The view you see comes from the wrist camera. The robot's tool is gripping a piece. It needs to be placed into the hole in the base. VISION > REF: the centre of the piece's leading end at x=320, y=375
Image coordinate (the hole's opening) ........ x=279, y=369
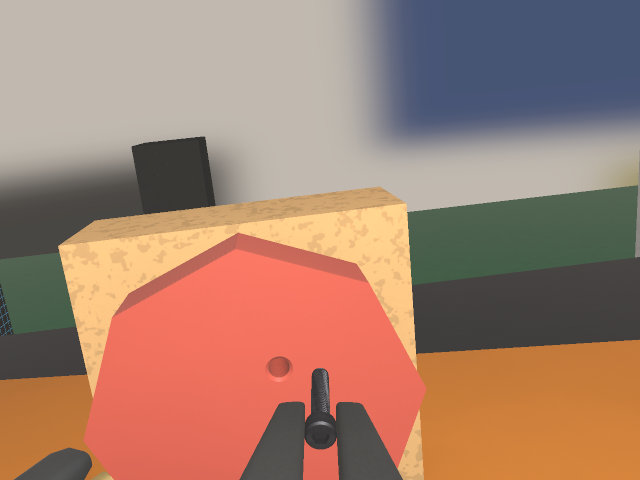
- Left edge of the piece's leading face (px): x=311, y=376
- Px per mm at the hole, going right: 4.1
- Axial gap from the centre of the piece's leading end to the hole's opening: 7.7 mm
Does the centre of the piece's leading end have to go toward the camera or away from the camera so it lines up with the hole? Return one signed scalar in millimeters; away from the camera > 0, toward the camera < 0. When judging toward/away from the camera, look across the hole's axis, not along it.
0.7
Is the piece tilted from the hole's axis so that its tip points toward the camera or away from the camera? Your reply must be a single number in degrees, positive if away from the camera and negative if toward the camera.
-1
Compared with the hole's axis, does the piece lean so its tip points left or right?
Right
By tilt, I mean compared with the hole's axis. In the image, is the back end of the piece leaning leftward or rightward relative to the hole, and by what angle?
Leftward, 6°
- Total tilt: 7 degrees
